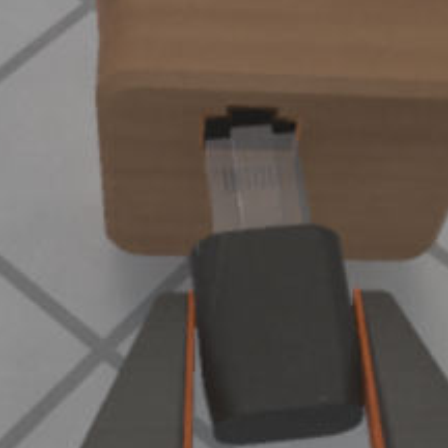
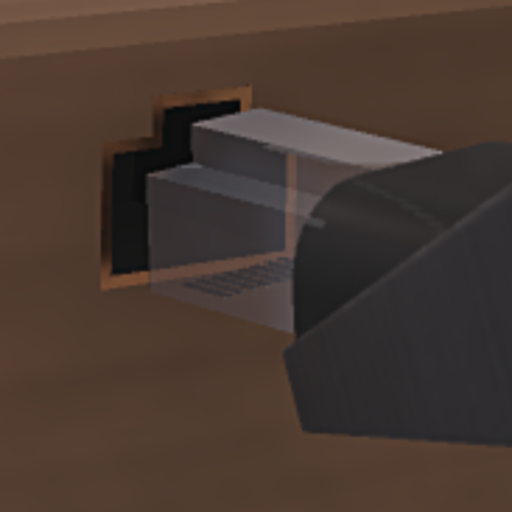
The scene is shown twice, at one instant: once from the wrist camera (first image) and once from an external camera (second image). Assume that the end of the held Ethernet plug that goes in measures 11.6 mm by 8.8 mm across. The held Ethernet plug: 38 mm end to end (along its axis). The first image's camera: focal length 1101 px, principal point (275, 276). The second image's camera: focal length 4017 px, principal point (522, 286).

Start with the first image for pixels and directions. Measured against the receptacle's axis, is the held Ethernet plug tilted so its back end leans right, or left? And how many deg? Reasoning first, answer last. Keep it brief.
Tip at (250, 150)
30 mm back along its center line: (279, 359)
If it were straight, that would be at (254, 360)
The difference has a component of 25.2 px right
At about 8.54 px/mm, that's 25.2 / 8.54 = 3.0 mm
Its back end leans asin(3.0 / 30) = 6° that way, so its tip points left
=> 6 degrees right
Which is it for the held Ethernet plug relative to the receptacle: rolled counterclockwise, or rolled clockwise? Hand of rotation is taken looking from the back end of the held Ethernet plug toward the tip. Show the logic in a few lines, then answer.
Across its tip, its midline runs from (205, 153) to (294, 146)
Matched to the receptacle, that would run from (205, 152) to (294, 148)
So it's rolled about 4° counterclockwise
=> counterclockwise
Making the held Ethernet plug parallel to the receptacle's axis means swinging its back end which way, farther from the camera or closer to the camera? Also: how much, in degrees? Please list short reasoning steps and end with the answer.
If it were straight, the held Ethernet plug would be seen about 55° from end-on
It's seen about 56° from end-on
Its back end leans 56 - 55 = 1° farther from the camera, so its tip points closer to the camera
=> 1 degree closer
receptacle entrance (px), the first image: (249, 135)
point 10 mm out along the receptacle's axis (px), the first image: (250, 199)
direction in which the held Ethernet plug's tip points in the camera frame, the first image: [-0.13, -0.88, 0.46]
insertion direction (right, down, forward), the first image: [-0.03, -0.88, 0.47]
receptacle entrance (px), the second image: (200, 202)
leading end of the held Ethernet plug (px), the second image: (225, 212)
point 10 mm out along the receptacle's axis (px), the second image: (308, 238)
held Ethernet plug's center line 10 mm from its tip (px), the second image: (350, 245)
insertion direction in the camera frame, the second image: [-0.64, -0.20, 0.74]
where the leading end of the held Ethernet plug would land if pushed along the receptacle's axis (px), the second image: (201, 204)
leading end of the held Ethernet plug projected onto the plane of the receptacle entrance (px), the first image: (249, 135)
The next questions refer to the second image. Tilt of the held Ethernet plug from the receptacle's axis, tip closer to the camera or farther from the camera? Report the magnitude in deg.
5 degrees closer
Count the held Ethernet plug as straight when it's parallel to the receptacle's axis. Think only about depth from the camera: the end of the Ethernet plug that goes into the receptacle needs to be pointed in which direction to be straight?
Away from the camera
